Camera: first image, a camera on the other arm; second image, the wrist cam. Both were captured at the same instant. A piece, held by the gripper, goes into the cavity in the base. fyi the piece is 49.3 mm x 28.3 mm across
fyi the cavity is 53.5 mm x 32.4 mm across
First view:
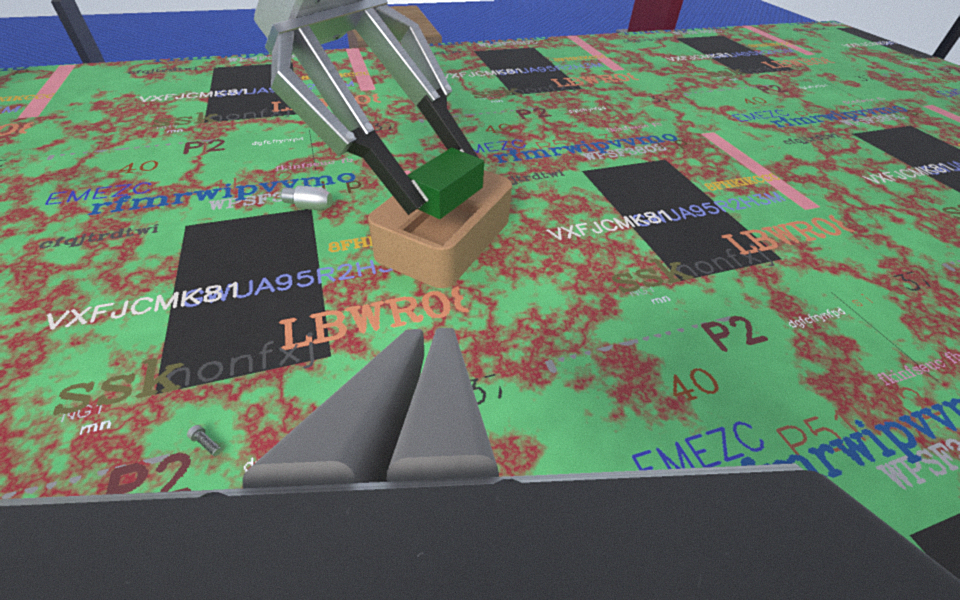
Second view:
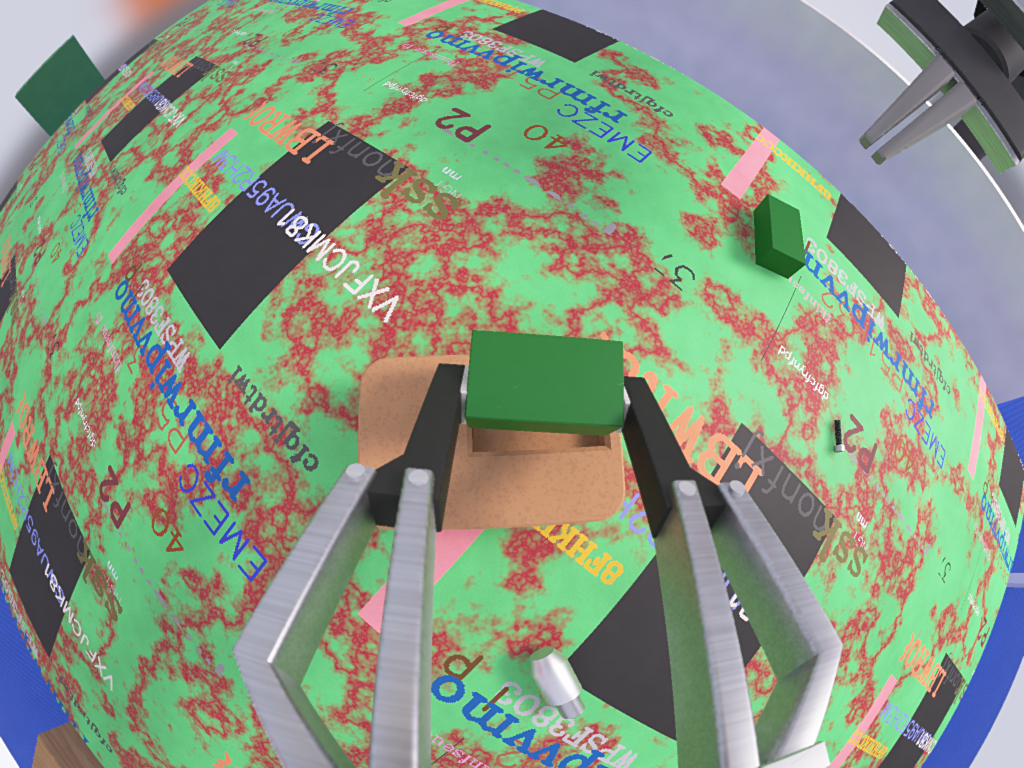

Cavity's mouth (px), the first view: (442, 216)
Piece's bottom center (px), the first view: (446, 196)
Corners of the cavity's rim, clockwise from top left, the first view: (402, 227), (443, 192), (480, 205), (441, 243)
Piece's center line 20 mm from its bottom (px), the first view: (445, 170)
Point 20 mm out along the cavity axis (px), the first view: (442, 192)
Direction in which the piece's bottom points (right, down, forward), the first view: [-0.04, 0.70, 0.71]
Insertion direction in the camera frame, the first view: [-0.04, 0.70, 0.71]
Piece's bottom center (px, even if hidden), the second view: (540, 393)
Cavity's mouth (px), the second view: (538, 408)
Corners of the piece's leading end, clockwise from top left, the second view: (475, 352), (605, 362), (604, 434), (469, 426)
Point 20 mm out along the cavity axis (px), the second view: (544, 397)
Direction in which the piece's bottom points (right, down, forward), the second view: [-0.04, 0.25, 0.97]
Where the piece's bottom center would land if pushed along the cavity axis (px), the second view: (535, 402)
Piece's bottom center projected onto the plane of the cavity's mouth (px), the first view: (446, 216)
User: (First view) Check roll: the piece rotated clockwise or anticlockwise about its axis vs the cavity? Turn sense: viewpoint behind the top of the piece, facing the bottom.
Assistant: Clockwise
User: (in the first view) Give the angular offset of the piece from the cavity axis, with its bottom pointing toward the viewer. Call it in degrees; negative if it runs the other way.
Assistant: 0
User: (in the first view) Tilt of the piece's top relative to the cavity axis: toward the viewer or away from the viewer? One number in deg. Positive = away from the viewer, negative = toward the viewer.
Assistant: 0
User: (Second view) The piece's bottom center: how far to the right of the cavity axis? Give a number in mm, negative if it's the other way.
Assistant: -1.1
